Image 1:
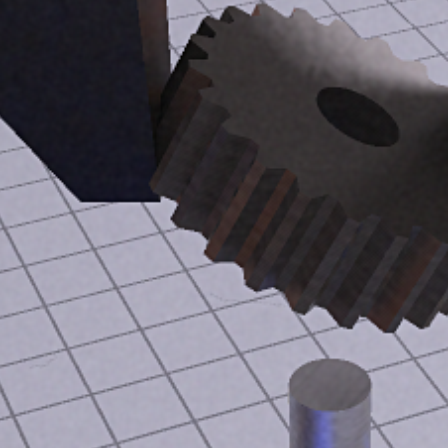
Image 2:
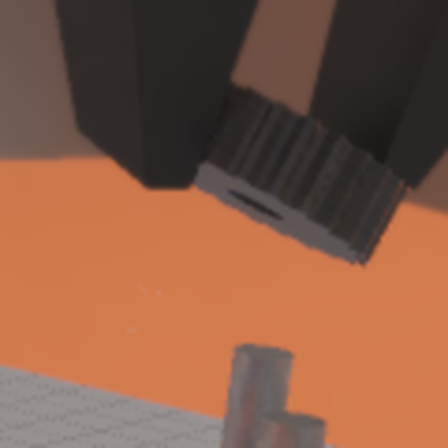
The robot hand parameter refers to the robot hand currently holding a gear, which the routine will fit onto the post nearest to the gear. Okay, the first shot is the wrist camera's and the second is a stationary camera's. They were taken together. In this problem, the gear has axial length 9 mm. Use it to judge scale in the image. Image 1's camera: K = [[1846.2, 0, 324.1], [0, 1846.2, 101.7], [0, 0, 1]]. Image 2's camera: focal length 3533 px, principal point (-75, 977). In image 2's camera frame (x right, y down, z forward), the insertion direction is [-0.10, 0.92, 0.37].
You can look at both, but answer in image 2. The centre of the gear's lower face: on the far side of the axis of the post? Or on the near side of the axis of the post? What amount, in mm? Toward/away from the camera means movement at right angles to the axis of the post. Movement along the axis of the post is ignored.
Far side, 1.1 mm

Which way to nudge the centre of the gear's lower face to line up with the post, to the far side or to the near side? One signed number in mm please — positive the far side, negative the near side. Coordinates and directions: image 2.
-1.1

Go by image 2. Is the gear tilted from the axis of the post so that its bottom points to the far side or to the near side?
Near side

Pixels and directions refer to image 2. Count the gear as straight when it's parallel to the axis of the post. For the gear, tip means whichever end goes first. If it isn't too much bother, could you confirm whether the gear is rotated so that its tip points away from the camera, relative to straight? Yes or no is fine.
No

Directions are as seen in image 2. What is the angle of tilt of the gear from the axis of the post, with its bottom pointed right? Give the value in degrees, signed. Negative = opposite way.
-20.6

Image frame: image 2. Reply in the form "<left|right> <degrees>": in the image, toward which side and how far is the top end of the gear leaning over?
right 20.6
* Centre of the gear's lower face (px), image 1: (306, 204)
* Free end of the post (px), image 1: (330, 384)
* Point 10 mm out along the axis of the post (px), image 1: (330, 282)
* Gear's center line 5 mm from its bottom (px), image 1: (335, 155)
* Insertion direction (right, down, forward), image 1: [0.00, 0.86, 0.51]
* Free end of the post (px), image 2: (264, 351)
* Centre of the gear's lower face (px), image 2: (254, 204)
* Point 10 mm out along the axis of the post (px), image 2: (276, 259)
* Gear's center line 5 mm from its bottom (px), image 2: (277, 162)
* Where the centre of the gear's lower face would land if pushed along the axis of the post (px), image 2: (235, 345)
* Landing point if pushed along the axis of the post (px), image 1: (307, 362)

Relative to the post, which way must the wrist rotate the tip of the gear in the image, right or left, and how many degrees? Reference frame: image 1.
Right, 26.0 degrees

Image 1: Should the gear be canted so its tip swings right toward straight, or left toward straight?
Right
